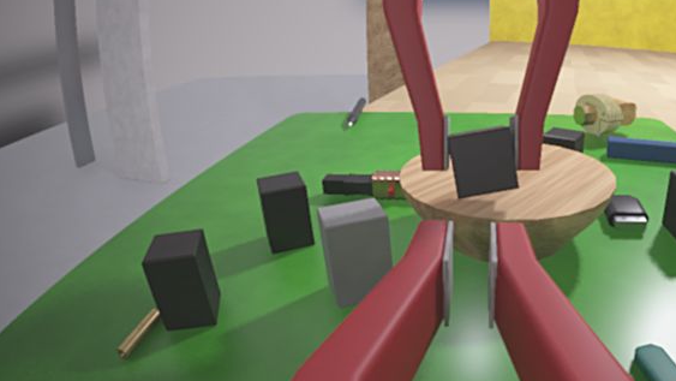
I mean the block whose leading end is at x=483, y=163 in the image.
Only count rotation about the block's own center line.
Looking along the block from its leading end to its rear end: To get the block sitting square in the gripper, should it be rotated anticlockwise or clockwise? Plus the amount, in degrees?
clockwise, 9.6 degrees
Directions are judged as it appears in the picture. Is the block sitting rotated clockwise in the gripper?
no
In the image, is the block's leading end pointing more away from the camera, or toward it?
toward
